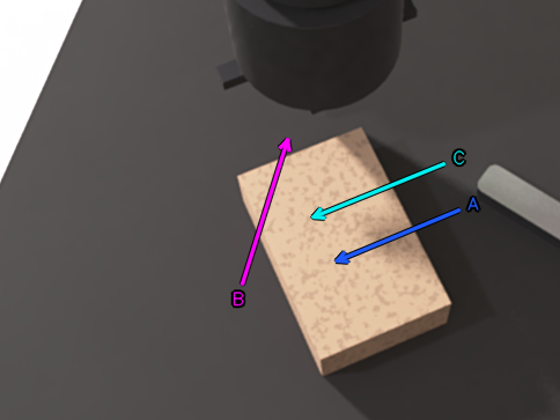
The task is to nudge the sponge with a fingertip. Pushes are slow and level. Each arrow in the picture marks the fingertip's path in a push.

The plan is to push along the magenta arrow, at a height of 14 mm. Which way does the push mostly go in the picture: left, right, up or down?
up

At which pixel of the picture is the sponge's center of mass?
(342, 249)

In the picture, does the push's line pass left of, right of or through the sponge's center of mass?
Left of it

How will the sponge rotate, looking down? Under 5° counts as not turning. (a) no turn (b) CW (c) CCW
b
